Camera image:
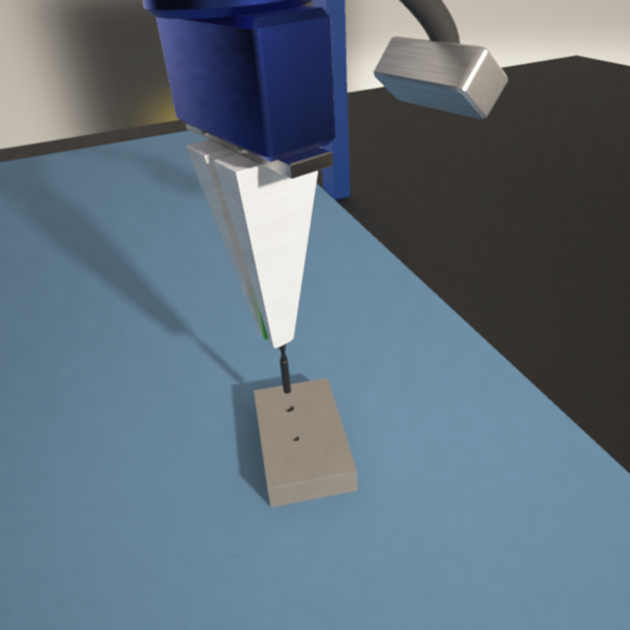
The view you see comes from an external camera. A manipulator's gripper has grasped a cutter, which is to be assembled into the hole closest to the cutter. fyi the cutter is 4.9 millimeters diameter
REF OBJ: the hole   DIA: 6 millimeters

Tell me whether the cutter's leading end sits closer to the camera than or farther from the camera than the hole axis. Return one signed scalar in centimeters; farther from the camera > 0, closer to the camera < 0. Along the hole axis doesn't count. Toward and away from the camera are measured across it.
0.00
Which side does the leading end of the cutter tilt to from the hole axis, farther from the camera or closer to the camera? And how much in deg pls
0.0°
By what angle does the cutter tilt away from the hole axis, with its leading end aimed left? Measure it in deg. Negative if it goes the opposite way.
+0.1
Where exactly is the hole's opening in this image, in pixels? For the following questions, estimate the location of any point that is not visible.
[289, 408]
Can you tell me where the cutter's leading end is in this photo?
[287, 391]
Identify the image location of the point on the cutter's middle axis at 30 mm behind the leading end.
[282, 353]
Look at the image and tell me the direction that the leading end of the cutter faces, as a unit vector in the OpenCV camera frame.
[0.07, 0.82, 0.57]
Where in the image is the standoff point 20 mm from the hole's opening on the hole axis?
[286, 384]
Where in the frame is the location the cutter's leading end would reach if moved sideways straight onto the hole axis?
[287, 391]
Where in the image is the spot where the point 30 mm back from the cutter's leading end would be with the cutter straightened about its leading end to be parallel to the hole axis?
[282, 353]
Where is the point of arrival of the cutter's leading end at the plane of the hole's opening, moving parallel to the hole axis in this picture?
[289, 408]
